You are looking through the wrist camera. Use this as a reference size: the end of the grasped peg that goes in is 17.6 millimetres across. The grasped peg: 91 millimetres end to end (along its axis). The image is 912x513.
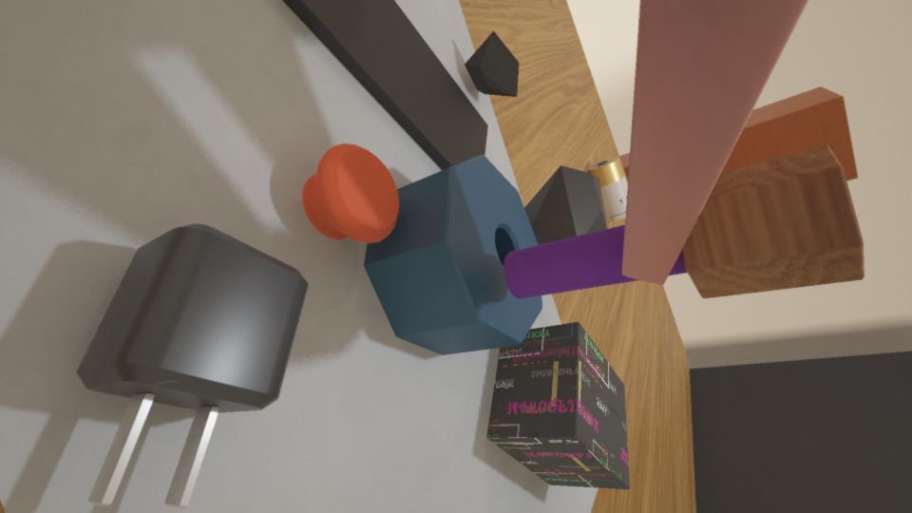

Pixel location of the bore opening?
(508, 248)
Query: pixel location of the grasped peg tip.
(516, 274)
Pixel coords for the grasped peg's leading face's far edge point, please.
(528, 271)
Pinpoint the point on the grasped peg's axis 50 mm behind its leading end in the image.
(663, 246)
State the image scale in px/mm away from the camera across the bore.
1.1
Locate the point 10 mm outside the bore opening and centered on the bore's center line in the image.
(530, 242)
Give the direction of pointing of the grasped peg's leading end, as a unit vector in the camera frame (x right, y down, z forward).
[-0.78, 0.19, 0.60]
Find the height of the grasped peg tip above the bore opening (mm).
7.5 mm
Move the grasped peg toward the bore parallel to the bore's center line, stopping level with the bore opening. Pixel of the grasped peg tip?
(499, 278)
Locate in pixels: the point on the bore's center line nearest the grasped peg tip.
(525, 244)
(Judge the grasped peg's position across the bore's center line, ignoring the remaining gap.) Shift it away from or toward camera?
Away
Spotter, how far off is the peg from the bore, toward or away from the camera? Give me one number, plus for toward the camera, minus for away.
+14.3 mm
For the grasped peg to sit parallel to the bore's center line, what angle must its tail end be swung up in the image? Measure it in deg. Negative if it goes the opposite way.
1
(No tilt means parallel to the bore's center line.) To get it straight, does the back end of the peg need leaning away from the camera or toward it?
Away from the camera
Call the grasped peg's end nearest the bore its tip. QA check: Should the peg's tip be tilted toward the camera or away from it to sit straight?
The tip should be tilted 5° toward the camera.
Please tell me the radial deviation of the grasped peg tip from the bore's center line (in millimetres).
17.8 mm
